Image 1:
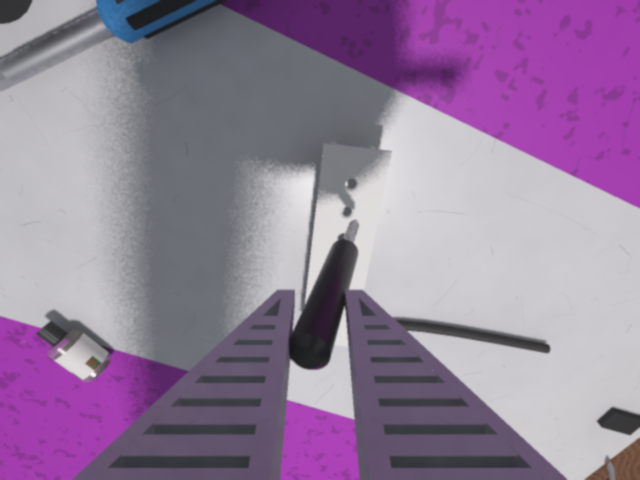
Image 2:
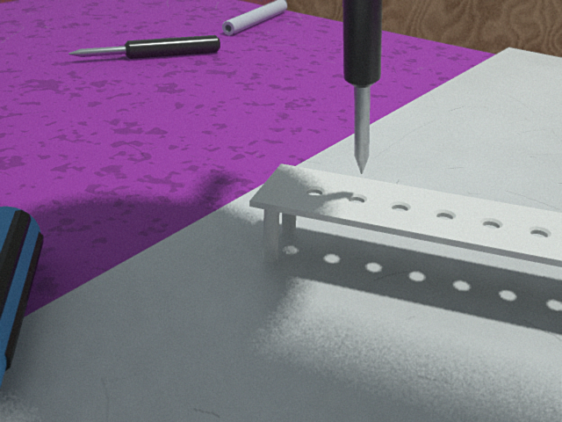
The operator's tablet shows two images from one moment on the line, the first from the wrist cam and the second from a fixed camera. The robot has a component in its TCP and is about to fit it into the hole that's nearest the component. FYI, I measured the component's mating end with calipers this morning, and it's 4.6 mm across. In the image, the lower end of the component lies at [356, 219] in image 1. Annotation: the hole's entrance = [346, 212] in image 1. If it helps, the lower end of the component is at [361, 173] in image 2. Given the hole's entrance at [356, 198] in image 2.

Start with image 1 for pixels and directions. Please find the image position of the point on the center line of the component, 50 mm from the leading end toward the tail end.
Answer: [336, 272]

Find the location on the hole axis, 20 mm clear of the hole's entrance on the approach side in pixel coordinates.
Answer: [350, 231]

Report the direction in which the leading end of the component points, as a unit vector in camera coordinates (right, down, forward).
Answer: [0.22, -0.39, 0.90]

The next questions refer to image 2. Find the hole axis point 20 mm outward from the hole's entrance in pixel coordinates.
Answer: [362, 139]

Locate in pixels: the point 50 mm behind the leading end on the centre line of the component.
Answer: [362, 24]

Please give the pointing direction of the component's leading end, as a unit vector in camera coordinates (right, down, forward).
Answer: [0.07, 0.77, 0.64]

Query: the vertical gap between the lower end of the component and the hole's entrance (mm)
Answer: 7 mm

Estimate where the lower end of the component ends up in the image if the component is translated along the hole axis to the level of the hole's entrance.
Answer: [359, 193]

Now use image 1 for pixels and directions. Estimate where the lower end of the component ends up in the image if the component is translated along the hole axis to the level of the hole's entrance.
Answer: [354, 213]

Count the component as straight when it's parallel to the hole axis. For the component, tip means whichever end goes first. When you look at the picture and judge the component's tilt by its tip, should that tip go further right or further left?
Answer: The tip should go further left.

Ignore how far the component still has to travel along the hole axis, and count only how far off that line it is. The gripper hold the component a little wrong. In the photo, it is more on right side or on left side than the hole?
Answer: Right side

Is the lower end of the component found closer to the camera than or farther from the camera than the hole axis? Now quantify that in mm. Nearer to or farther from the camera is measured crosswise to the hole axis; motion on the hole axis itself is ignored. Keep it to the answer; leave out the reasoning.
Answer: farther, 1 mm

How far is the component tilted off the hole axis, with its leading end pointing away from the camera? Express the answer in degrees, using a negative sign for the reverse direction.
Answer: 5.9

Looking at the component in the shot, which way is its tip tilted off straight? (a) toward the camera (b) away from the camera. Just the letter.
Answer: b

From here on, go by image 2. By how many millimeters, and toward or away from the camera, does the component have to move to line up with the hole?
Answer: 4 mm toward the camera.

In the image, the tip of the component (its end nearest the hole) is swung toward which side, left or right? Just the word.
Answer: right

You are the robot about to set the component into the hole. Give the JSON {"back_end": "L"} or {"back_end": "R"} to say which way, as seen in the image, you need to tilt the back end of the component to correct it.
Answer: {"back_end": "R"}
